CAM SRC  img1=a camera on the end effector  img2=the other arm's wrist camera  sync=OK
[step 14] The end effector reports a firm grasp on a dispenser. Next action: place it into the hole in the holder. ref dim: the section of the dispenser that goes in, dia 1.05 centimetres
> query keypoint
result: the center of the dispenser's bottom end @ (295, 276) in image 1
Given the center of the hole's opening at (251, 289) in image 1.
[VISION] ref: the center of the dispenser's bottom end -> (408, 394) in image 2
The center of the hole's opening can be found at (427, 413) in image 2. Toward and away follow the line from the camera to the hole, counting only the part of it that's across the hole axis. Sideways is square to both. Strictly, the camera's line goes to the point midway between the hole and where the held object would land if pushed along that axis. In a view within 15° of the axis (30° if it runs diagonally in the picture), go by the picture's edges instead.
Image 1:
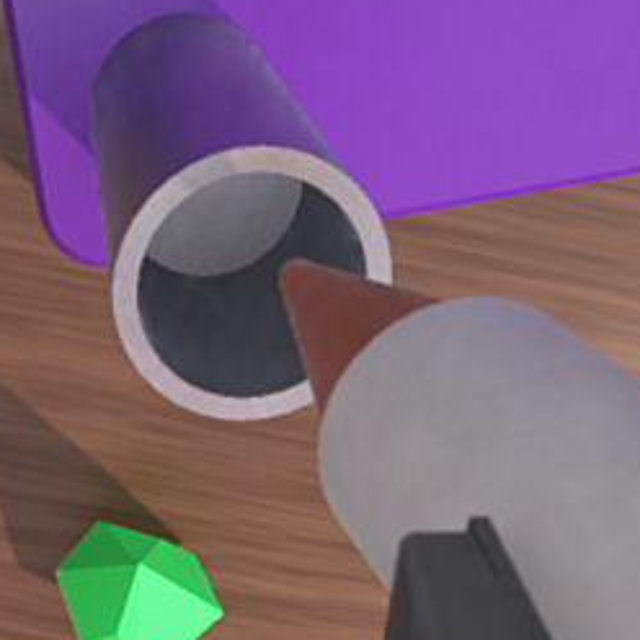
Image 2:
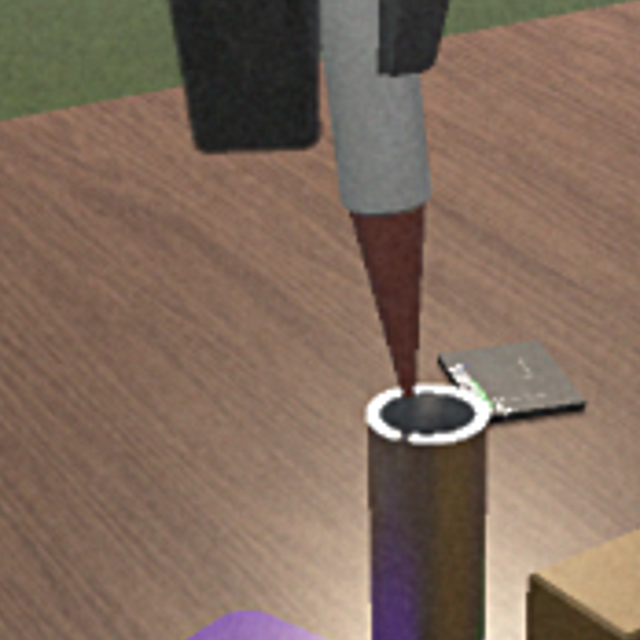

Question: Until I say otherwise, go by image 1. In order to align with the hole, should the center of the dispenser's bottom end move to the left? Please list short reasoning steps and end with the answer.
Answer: Tip at (295, 276), hole at (251, 289)
Gap along the axis ≈ 2.7 mm
Pushed straight in, it lands at (289, 263)
Its miss has a component of 45.0 px to the right
Scale that way ≈ 16.95 px/mm
Offset = 45.0 / 16.95 = 2.7 mm
Answer: Yes
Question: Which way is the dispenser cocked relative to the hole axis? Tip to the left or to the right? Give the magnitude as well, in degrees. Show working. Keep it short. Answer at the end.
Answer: Tip at (295, 276)
30 mm back along its center line: (466, 446)
If it were straight, that would be at (391, 472)
The difference has a component of 79.3 px to the right
At about 24.38 px/mm, that's 79.3 / 24.38 = 3.3 mm
Its back end leans asin(3.3 / 30) = 6° that way, so its tip points to the left
Answer: 6° left
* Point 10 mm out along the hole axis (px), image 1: (271, 340)
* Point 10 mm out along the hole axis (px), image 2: (427, 348)
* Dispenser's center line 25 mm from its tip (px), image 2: (389, 224)
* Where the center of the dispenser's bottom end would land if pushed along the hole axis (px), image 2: (408, 411)
